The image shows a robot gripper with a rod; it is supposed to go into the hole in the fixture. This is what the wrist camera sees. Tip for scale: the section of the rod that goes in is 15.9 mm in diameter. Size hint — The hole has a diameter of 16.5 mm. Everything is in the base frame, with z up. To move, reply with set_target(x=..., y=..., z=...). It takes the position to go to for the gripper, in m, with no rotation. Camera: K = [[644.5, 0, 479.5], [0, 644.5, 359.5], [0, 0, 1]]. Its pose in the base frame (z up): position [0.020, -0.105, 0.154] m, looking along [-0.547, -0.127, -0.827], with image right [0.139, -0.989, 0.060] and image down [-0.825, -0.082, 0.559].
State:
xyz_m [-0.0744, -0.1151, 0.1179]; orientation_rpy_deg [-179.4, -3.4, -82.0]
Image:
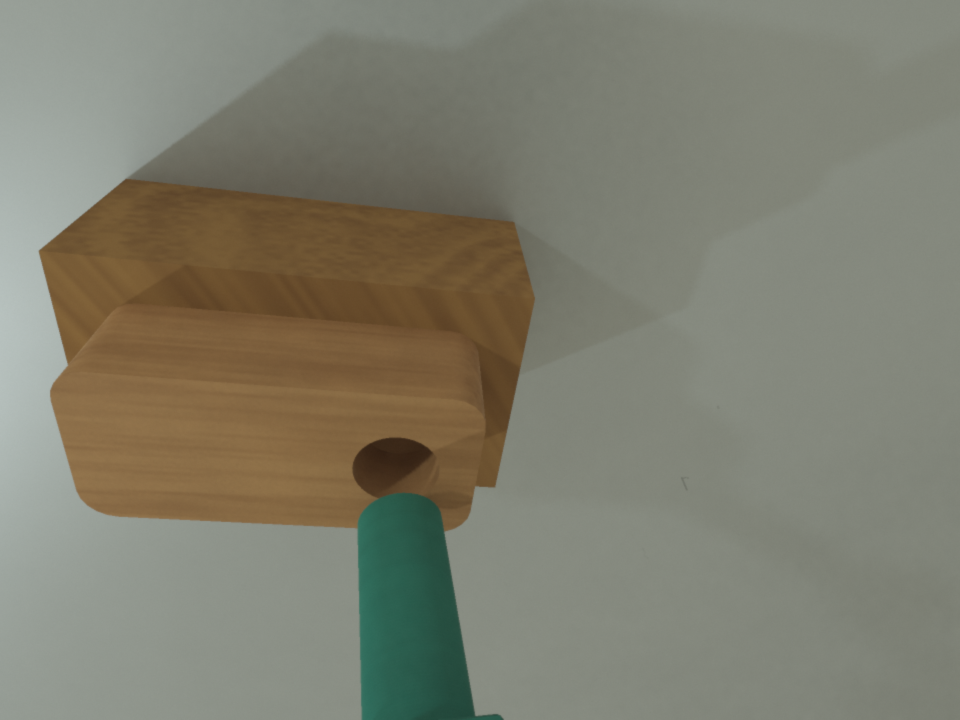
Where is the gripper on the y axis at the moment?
-0.1151

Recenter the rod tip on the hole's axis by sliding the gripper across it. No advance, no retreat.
set_target(x=-0.0668, y=-0.1137, z=0.1179)

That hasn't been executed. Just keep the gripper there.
set_target(x=-0.0744, y=-0.1151, z=0.1179)
